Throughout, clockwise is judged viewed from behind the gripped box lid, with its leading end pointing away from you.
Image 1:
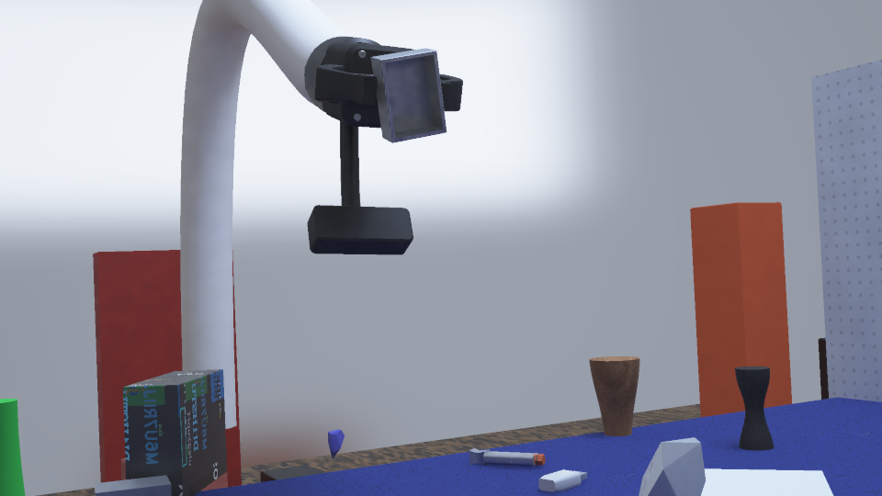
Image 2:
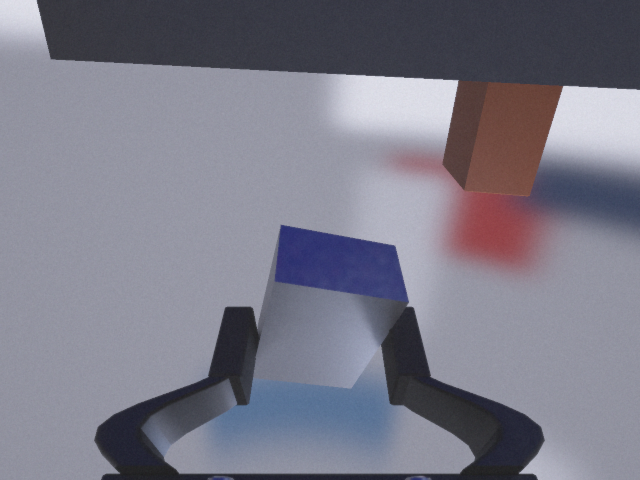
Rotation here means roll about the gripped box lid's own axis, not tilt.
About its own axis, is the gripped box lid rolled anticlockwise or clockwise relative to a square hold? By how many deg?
Clockwise, 14°
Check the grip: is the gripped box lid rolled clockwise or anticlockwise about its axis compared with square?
Clockwise
